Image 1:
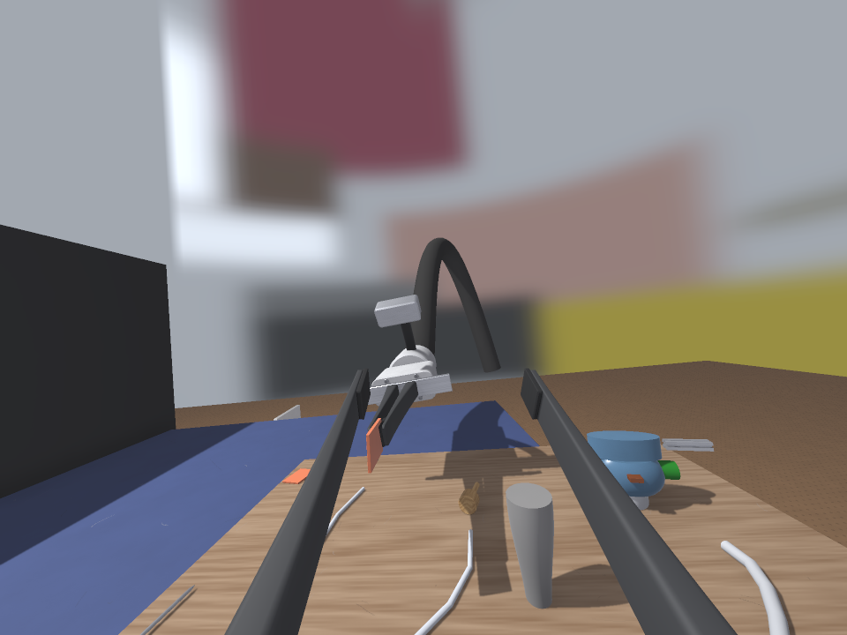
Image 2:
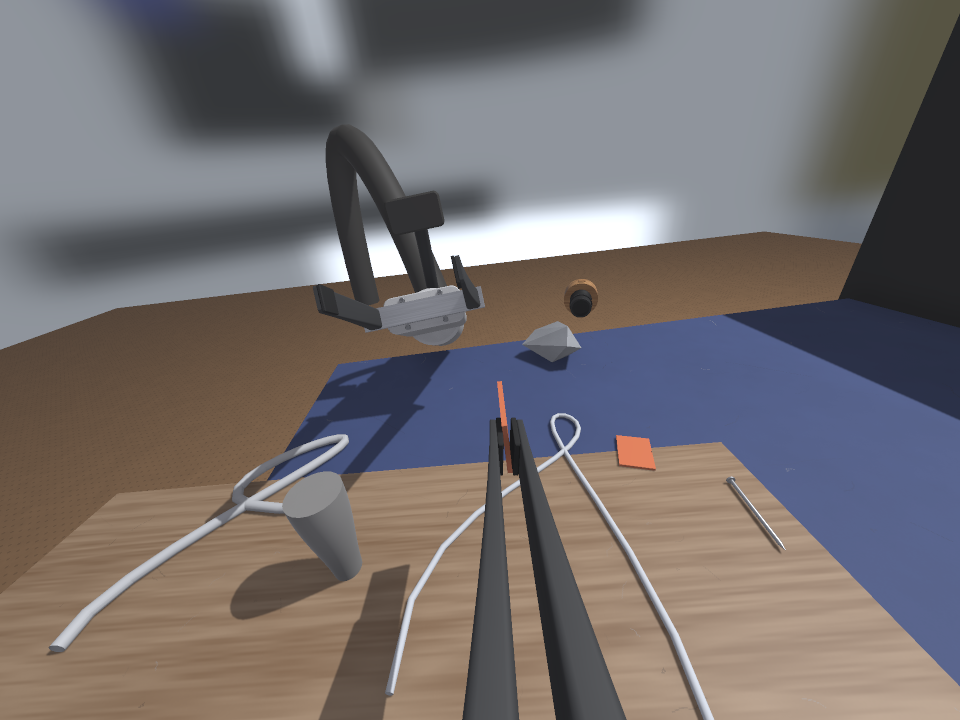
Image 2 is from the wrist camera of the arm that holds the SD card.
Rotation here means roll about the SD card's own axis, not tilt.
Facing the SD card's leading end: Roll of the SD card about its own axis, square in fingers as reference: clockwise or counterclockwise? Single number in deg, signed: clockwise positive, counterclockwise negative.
7.4
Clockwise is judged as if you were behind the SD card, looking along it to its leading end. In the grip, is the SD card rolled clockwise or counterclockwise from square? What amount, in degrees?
7.4 deg counterclockwise
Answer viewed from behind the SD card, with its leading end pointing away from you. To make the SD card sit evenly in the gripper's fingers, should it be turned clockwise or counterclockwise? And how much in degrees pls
7.4 deg clockwise
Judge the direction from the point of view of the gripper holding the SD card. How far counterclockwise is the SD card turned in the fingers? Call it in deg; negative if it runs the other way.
7.4
